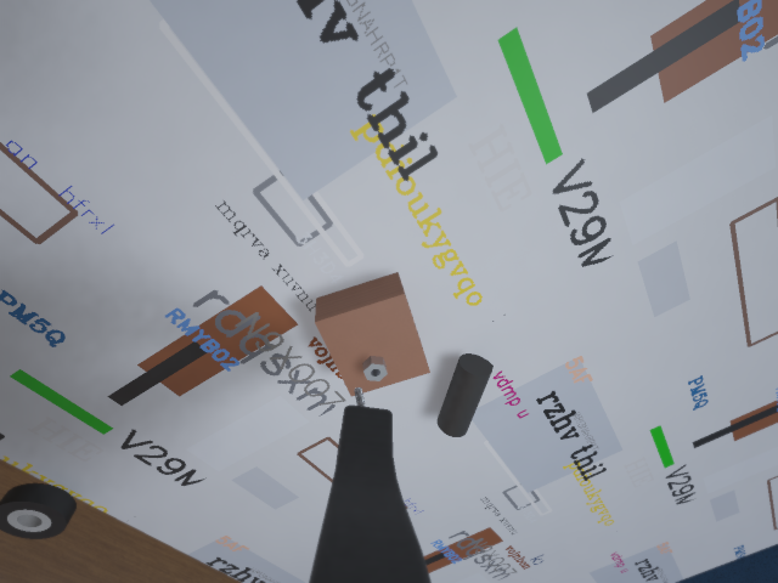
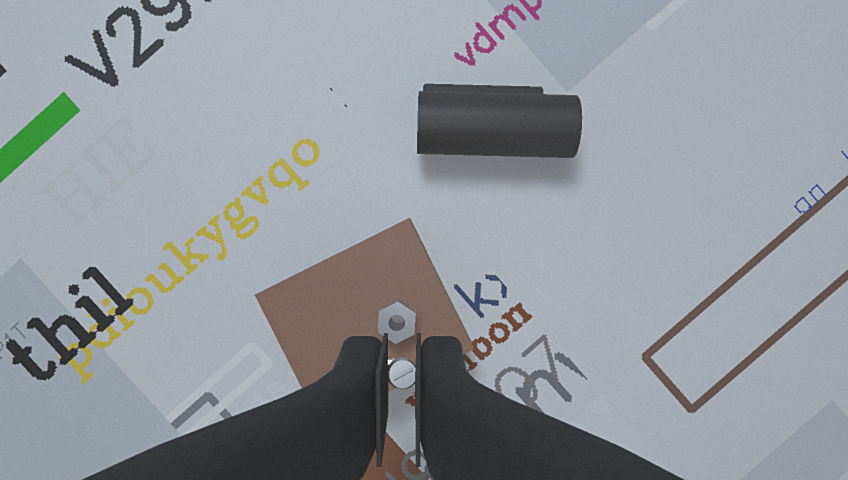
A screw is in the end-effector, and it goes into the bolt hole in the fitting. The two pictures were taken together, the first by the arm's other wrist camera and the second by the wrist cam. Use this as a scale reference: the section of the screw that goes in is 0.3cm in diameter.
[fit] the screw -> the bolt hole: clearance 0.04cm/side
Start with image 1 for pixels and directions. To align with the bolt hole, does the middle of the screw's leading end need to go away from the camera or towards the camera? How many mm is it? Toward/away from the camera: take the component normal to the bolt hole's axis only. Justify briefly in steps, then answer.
Tip at (358, 389), bolt hole at (375, 372)
Gap along the axis ≈ 10.4 mm
Pushed straight in, it lands at (356, 370)
Its miss has a component of 4.5 px towards the camera
Scale that way ≈ 1.96 px/mm
Offset = 4.5 / 1.96 = 2.3 mm
Answer: away, 2.3 mm
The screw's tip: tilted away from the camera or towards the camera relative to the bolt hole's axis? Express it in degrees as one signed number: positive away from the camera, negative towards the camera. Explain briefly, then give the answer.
If it were straight, the screw would be seen about 44° from end-on
It's seen about 54° from end-on
Its back end leans 54 - 44 = 10° away from the camera, so its tip points towards the camera
Answer: -10
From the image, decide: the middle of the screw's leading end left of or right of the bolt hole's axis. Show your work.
Tip at (358, 389), bolt hole at (375, 372)
Gap along the axis ≈ 10.4 mm
Pushed straight in, it lands at (356, 370)
Its miss has a component of 18.5 px left
Scale that way ≈ 2.58 px/mm
Offset = 18.5 / 2.58 = 7.2 mm
Answer: left
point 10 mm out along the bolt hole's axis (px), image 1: (377, 391)
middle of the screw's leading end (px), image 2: (391, 365)
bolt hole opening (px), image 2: (396, 322)
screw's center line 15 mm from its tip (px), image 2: (400, 371)
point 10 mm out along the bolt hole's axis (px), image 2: (394, 330)
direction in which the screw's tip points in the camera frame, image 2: [-0.15, 0.10, 0.98]
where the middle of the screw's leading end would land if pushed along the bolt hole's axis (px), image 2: (393, 355)
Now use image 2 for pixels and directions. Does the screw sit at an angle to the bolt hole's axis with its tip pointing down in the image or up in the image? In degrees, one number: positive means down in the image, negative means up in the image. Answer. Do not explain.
8
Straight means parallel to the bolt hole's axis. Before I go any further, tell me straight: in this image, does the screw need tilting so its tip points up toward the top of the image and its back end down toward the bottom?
Yes
